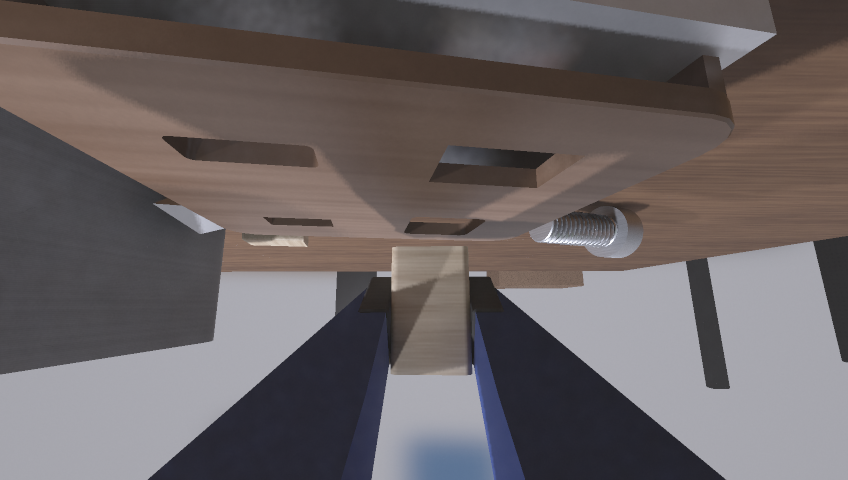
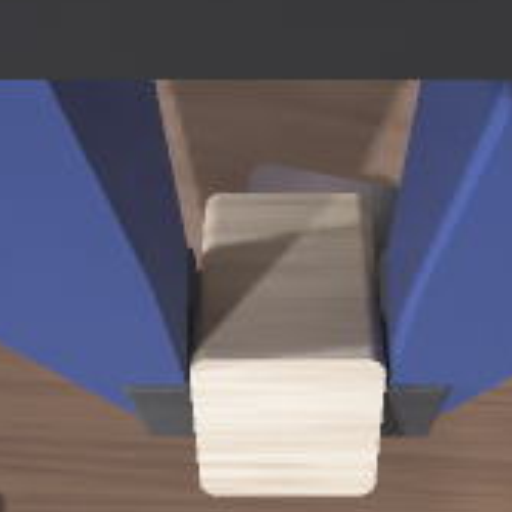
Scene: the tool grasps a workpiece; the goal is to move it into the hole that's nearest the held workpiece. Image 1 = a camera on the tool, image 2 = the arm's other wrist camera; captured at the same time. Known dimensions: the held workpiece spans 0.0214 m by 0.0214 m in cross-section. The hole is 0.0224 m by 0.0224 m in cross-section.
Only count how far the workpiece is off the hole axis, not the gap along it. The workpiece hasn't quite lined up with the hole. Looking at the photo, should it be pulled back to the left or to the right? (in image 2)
It should be pulled back to the right.
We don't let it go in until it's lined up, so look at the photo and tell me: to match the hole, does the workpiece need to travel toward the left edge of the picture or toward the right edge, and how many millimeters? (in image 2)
Toward the right edge, 3.9 mm
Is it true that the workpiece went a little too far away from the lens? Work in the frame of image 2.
No
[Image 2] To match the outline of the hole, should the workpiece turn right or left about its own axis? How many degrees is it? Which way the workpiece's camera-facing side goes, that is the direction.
12 degrees right
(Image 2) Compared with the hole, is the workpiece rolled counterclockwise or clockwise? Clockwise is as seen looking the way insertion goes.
counterclockwise
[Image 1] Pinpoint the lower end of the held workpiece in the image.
(429, 252)
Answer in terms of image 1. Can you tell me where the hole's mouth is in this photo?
(441, 227)
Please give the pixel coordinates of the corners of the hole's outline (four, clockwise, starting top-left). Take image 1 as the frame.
(412, 216), (488, 219), (464, 235), (403, 233)
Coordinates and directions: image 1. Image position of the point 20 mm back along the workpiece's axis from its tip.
(430, 319)
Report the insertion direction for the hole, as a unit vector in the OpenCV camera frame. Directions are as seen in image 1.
[0.00, -0.98, 0.19]
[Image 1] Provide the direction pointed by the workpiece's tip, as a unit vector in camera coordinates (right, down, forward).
[0.00, -0.98, 0.19]
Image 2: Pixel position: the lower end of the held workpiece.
(287, 264)
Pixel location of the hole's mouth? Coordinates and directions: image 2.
(314, 246)
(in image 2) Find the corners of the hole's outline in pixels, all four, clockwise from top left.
(252, 160), (411, 191), (369, 320), (226, 296)
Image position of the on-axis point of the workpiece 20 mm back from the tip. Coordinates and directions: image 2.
(287, 358)
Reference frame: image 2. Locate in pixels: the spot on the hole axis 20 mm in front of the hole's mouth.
(317, 332)
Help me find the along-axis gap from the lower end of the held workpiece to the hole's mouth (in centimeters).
0.86
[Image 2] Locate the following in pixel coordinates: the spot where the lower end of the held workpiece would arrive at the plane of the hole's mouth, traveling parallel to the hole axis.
(287, 229)
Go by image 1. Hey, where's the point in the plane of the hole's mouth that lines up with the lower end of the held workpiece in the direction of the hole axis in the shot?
(429, 225)
